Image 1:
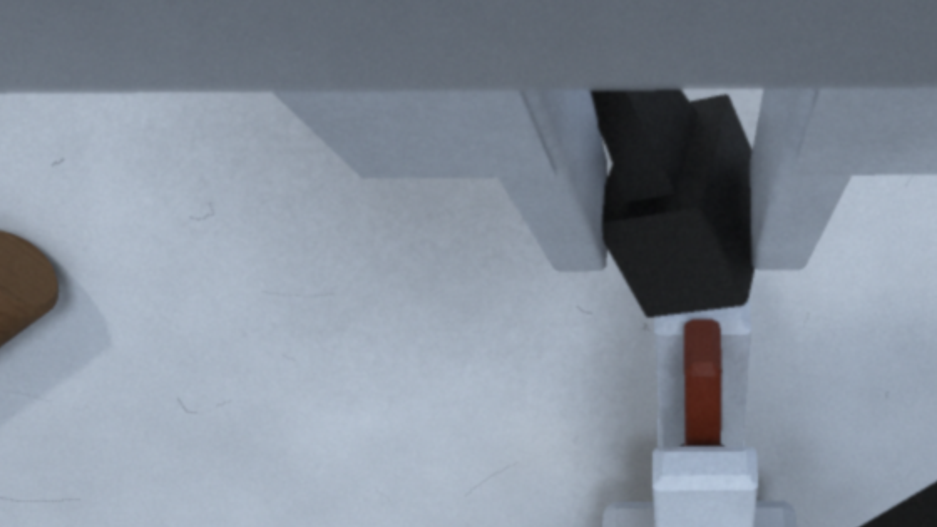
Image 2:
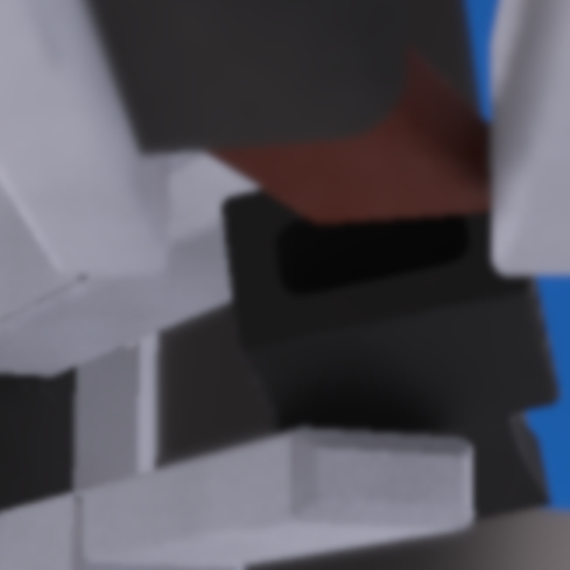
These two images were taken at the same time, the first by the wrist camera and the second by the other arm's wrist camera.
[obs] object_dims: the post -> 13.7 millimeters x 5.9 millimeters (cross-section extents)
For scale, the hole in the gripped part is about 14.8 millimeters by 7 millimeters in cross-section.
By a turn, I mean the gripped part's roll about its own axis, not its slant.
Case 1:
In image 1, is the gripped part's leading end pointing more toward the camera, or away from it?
away
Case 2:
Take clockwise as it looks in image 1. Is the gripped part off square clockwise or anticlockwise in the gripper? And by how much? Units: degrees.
clockwise, 12 degrees
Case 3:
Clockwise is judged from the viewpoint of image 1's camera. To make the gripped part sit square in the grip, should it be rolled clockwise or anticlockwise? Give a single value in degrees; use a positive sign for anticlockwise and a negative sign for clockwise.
12
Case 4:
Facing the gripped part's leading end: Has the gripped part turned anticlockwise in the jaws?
yes
